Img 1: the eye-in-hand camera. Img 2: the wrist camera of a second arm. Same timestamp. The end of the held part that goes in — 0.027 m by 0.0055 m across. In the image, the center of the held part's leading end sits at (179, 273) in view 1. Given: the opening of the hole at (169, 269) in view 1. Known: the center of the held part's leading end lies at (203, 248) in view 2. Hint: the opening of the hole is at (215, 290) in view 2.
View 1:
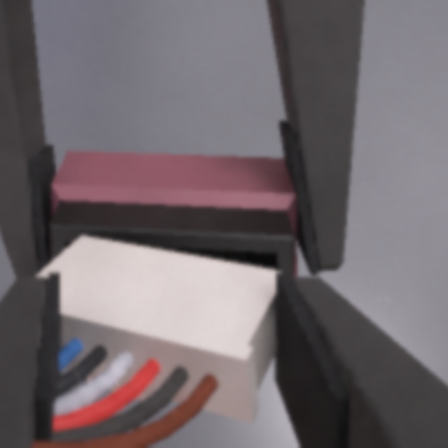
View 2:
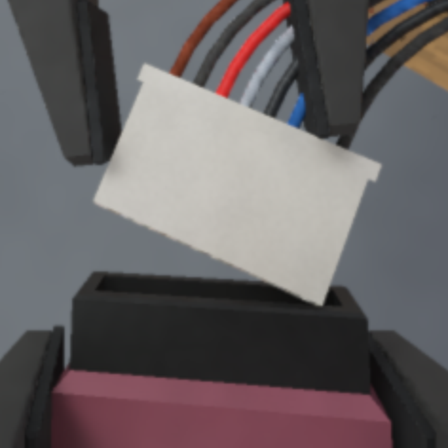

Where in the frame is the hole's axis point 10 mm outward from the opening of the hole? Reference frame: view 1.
(166, 316)

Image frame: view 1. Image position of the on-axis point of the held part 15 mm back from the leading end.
(121, 345)

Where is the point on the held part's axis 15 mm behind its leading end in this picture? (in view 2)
(251, 124)

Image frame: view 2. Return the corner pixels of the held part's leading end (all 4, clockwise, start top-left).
(98, 194), (309, 291), (321, 308), (92, 203)

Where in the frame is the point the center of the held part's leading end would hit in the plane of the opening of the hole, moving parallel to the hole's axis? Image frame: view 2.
(202, 295)

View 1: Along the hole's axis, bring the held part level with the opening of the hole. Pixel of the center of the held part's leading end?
(180, 252)

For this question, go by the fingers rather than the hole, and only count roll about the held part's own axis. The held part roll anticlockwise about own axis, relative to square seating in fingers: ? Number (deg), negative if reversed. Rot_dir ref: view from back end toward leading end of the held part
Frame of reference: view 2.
7

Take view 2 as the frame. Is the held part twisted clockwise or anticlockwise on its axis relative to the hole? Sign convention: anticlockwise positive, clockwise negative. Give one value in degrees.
5

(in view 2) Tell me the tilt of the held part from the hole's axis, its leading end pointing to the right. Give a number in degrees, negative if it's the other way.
-22

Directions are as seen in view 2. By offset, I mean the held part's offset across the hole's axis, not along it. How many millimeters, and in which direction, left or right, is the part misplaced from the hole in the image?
1.5 mm, left

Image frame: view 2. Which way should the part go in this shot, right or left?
It should go right.

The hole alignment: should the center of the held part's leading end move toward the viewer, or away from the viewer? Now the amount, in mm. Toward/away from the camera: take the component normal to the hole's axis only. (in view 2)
Away, 2.4 mm
